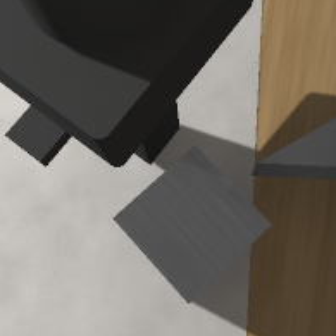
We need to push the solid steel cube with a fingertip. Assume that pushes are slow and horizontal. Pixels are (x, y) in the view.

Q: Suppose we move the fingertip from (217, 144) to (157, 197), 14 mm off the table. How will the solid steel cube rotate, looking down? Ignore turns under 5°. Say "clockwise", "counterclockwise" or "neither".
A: counterclockwise
